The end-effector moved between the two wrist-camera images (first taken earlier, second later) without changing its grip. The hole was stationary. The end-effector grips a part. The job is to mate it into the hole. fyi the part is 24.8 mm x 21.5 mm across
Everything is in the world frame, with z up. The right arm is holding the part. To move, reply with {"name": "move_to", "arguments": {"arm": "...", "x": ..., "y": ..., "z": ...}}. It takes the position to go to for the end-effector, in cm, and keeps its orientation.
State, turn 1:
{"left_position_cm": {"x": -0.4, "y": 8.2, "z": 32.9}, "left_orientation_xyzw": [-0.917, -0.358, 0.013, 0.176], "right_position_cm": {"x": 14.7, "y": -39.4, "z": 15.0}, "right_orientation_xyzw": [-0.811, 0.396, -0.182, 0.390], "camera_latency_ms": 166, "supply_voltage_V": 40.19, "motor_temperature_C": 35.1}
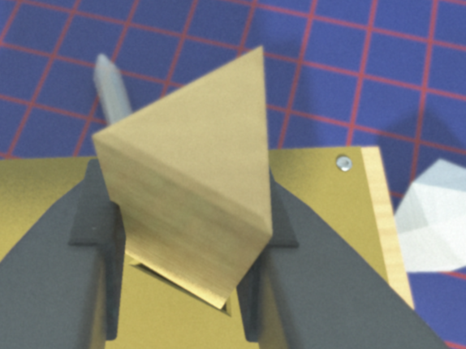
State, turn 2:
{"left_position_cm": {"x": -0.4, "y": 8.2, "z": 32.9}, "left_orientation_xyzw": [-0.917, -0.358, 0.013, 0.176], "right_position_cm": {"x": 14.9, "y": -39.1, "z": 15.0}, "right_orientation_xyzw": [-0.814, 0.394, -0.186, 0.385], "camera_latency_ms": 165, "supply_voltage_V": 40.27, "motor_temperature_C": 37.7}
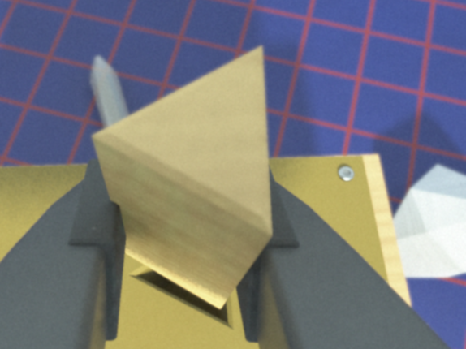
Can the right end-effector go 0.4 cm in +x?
{"name": "move_to", "arguments": {"arm": "right", "x": 15.3, "y": -39.1, "z": 15.0}}
